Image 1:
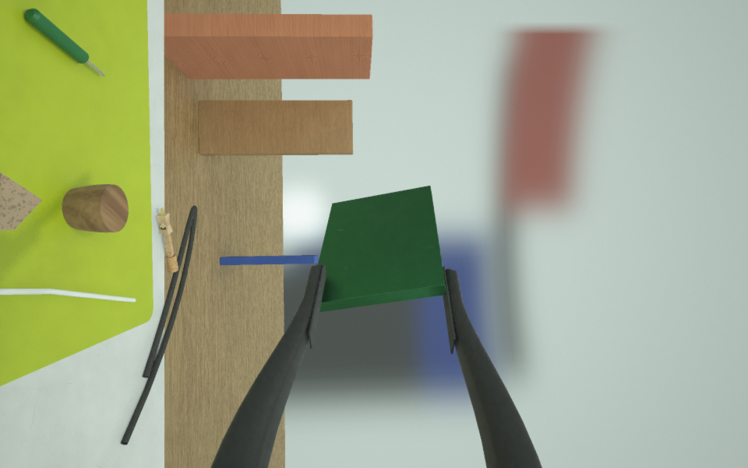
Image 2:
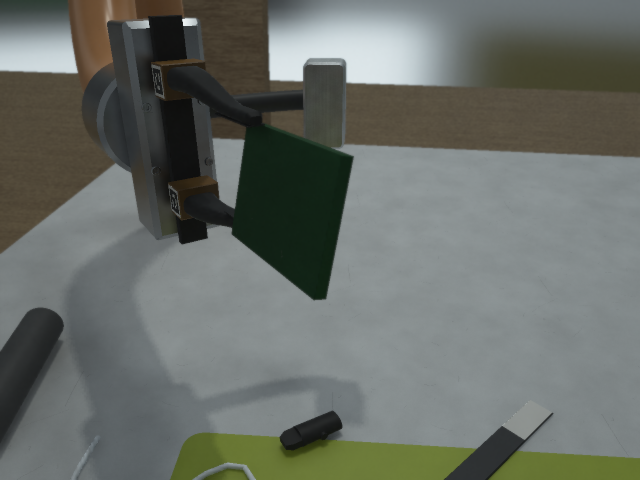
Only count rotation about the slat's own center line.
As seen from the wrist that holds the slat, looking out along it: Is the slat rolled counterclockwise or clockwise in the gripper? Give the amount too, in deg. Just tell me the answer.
Counterclockwise, 14°
